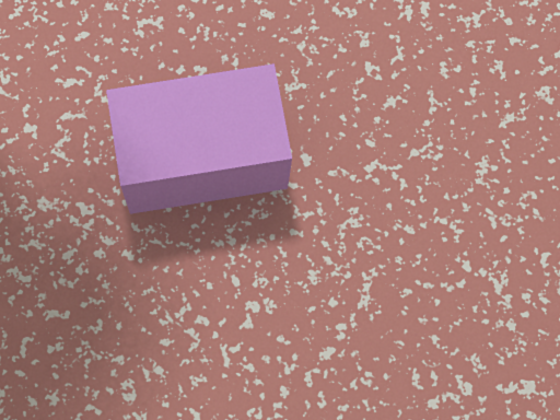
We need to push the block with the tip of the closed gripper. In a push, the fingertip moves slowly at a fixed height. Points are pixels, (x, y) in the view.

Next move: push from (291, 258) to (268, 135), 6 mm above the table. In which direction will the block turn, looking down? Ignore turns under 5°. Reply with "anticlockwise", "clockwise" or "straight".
anticlockwise
